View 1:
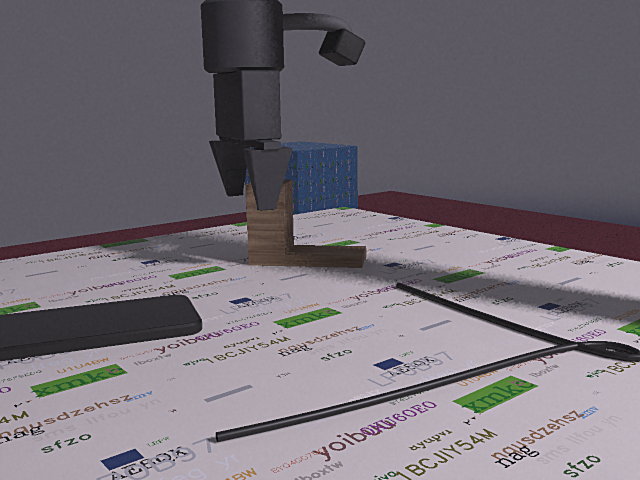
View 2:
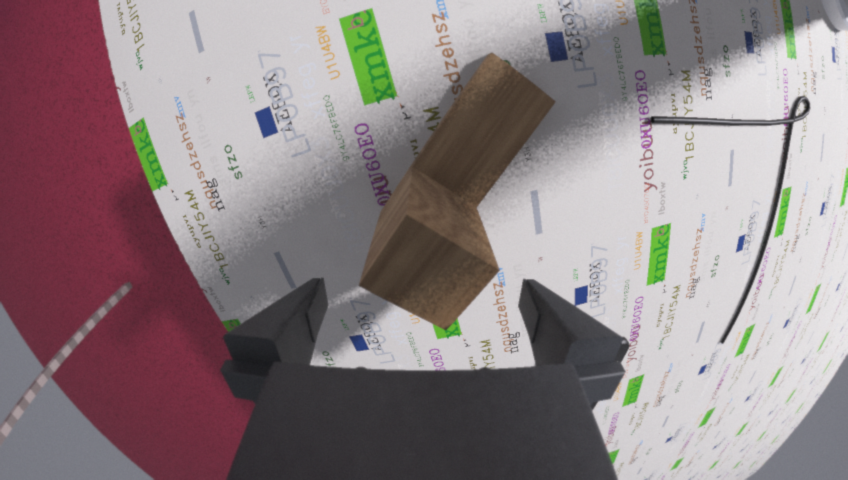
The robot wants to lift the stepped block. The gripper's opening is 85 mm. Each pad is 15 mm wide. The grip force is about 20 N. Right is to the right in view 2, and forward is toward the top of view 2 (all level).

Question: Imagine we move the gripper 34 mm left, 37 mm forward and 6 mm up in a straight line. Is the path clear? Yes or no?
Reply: No
